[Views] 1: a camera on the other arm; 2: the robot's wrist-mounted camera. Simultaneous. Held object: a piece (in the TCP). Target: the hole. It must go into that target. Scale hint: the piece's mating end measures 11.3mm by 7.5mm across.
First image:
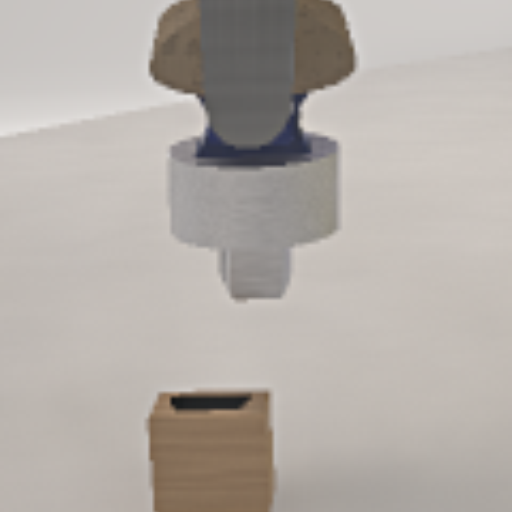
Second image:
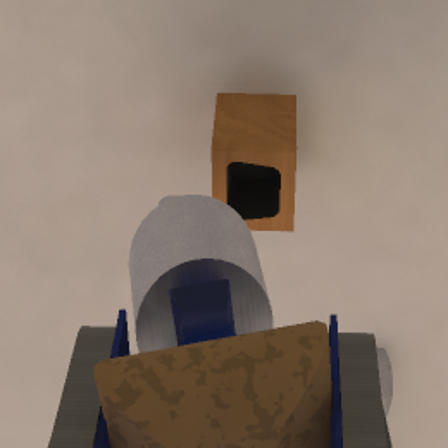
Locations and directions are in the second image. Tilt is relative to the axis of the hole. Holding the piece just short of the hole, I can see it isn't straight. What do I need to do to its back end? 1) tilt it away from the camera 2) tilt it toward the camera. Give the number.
1
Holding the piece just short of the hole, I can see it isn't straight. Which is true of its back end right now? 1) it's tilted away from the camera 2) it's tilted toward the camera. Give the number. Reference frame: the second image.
2
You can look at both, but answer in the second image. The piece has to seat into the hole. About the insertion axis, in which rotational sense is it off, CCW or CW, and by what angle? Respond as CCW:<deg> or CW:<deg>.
CCW:4.8
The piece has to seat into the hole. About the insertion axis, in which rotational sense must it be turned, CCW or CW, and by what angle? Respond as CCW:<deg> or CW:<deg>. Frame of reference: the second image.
CW:4.8
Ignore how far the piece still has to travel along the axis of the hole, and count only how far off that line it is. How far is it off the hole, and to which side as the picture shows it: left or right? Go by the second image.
10 mm to the left
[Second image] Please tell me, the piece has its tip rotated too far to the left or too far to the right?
Too far to the left.
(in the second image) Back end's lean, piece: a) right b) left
a
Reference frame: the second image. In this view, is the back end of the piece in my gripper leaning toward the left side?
No
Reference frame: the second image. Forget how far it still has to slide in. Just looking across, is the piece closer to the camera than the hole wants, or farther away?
closer
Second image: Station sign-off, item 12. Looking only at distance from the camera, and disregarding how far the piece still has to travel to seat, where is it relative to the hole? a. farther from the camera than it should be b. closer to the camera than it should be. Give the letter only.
b
